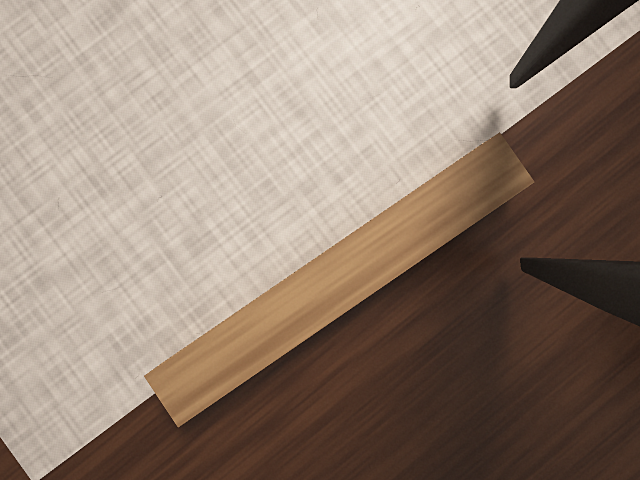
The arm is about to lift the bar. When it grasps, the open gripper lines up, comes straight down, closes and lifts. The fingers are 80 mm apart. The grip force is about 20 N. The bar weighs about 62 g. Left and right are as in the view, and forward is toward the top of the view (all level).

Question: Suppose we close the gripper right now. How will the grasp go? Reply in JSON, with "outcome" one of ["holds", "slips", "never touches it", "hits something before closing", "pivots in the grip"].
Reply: {"outcome": "slips"}
